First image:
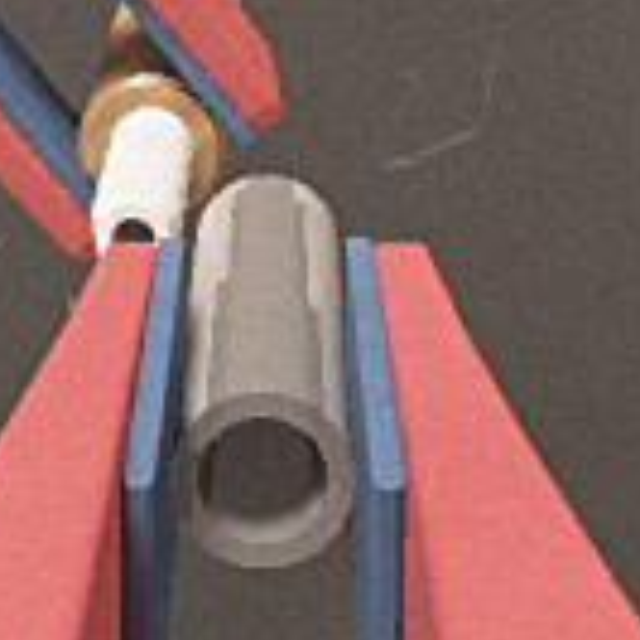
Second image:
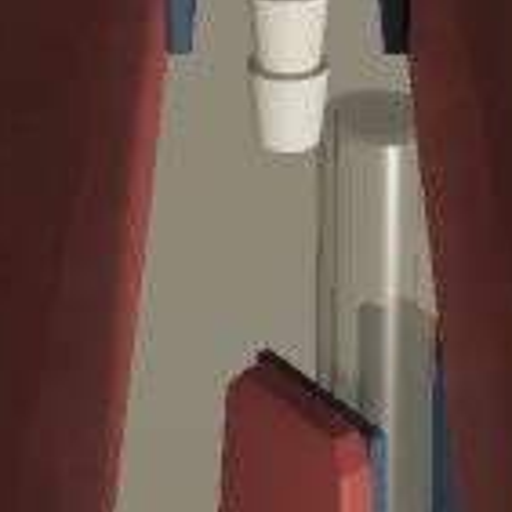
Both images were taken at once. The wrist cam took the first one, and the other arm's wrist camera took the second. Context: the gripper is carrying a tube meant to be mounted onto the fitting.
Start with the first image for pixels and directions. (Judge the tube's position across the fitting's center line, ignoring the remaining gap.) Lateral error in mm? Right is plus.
9.0 mm
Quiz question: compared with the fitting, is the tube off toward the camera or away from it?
Toward it
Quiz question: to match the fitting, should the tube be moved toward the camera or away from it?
Away from it
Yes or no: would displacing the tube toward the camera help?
No
